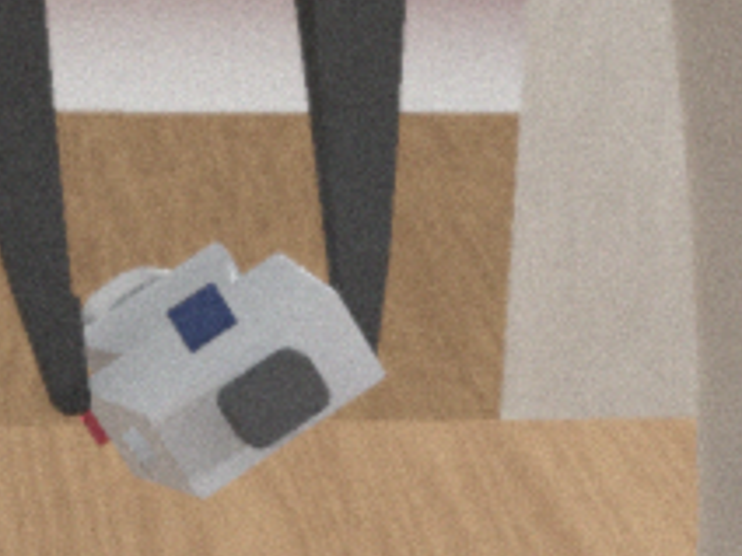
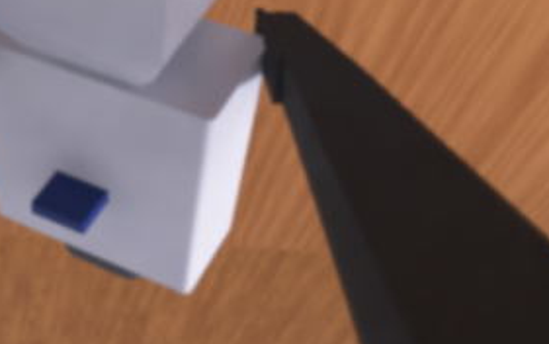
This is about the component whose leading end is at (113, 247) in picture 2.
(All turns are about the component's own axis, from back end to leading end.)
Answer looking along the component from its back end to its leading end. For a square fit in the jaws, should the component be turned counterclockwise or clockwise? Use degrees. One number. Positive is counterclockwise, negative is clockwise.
30.1
